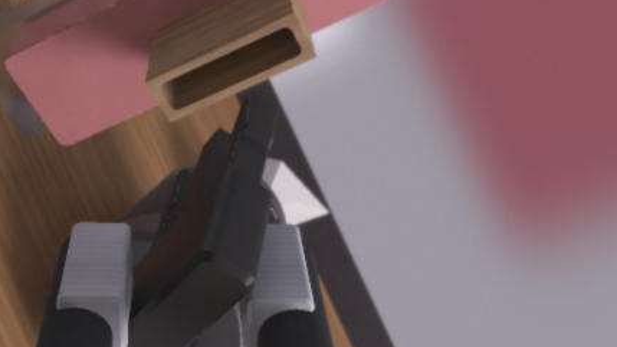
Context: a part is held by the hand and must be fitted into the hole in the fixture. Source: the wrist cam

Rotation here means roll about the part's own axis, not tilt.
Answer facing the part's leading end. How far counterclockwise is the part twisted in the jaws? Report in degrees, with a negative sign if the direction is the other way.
31

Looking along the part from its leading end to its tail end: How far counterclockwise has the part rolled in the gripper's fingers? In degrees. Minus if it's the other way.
31
